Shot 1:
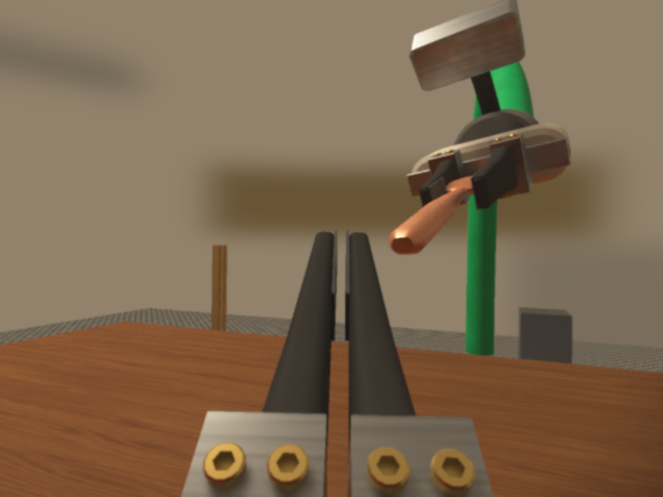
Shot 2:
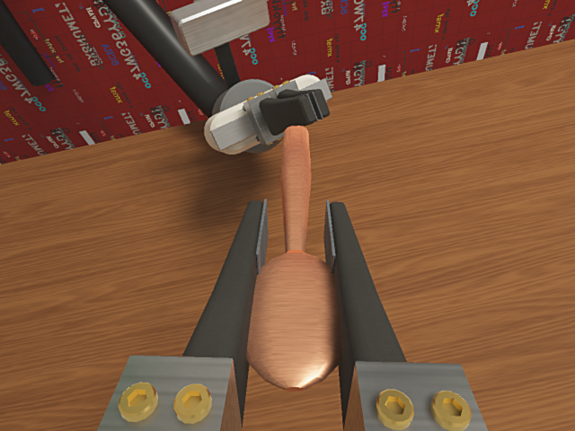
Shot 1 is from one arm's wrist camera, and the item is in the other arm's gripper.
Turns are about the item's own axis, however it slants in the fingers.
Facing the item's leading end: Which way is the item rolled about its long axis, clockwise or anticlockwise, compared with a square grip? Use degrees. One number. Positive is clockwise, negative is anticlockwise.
3
